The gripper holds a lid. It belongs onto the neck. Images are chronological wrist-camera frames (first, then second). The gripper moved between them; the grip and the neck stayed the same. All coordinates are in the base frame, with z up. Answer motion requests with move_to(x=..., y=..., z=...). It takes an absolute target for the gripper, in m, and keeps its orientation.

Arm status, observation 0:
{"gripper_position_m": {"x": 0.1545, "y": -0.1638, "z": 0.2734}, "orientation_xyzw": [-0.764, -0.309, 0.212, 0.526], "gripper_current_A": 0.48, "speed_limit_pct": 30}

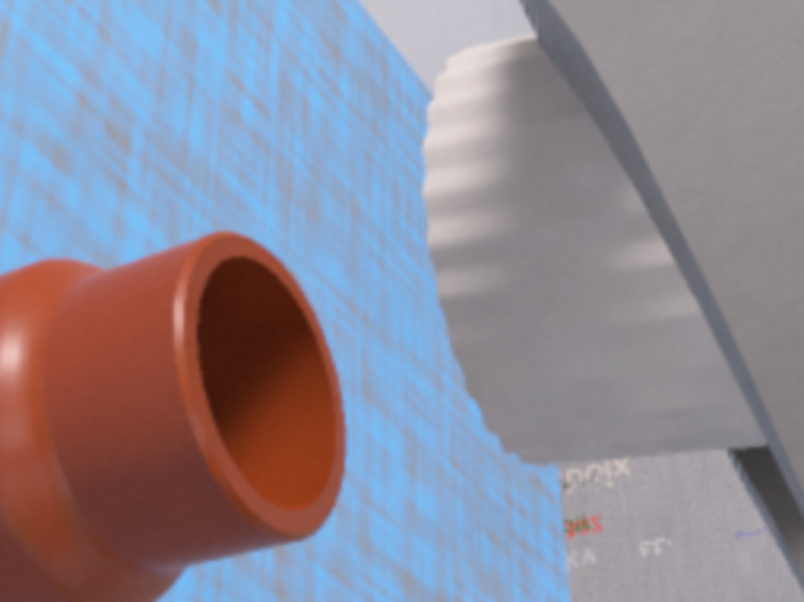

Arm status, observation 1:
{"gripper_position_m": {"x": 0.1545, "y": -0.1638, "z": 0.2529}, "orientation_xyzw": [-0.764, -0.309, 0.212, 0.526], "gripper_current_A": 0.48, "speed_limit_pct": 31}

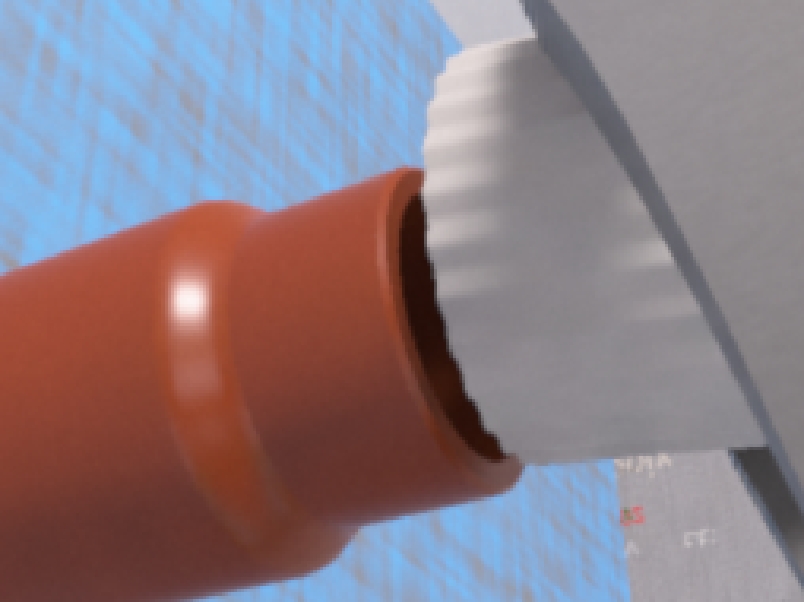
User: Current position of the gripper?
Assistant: {"x": 0.1545, "y": -0.1638, "z": 0.2529}
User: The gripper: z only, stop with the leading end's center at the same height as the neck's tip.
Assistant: move_to(x=0.1545, y=-0.1638, z=0.2471)
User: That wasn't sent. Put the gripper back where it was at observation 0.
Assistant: move_to(x=0.1545, y=-0.1638, z=0.2734)
